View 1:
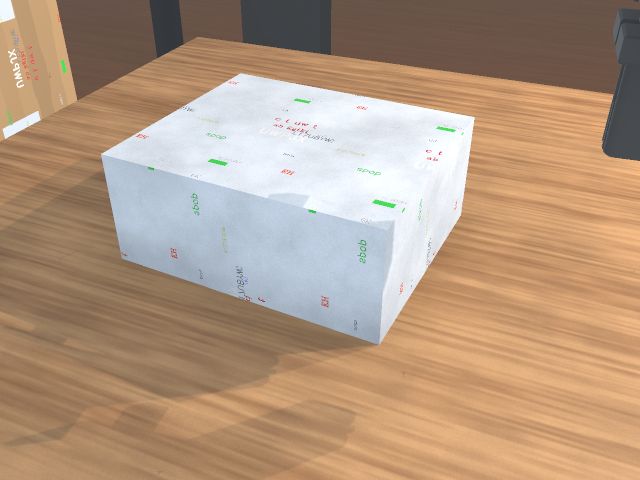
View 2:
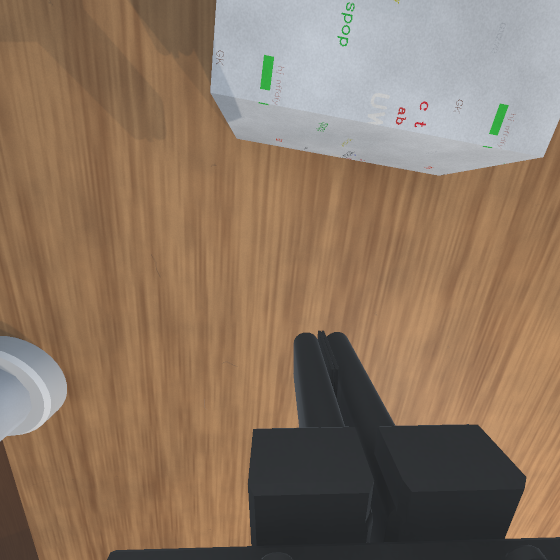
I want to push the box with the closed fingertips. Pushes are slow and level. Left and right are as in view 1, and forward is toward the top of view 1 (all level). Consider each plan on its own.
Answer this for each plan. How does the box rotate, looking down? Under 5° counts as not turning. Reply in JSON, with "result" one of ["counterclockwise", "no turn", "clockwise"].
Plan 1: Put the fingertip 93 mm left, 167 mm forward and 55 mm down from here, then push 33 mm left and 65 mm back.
{"result": "clockwise"}
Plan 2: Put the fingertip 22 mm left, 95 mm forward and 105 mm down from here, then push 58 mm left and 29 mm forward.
{"result": "counterclockwise"}
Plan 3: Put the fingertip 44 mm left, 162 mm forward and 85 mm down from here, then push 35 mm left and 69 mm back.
{"result": "clockwise"}
